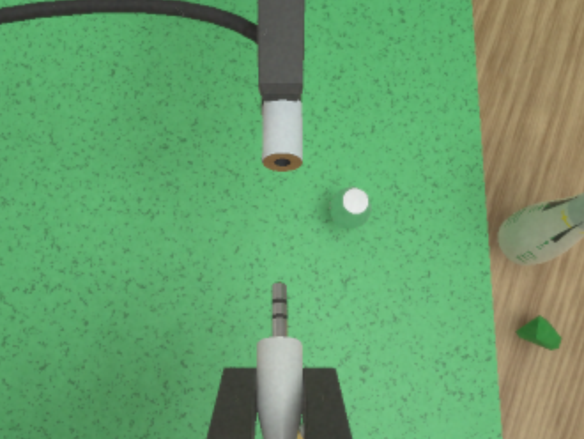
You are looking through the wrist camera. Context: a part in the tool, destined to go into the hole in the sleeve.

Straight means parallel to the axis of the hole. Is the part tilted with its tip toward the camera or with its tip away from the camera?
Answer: It's tilted 7° with its tip away from the camera.

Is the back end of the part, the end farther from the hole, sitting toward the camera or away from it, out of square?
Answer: Toward the camera

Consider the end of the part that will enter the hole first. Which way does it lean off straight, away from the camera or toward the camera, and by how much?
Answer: Away from the camera, 7°

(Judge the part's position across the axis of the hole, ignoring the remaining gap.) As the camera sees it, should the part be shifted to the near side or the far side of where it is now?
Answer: the near side

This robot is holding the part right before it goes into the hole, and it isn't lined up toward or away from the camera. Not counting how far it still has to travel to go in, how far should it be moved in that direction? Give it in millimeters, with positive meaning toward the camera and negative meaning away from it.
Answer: +9.7 mm

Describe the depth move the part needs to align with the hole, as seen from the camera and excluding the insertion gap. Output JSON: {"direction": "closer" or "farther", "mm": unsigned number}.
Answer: {"direction": "closer", "mm": 9.7}
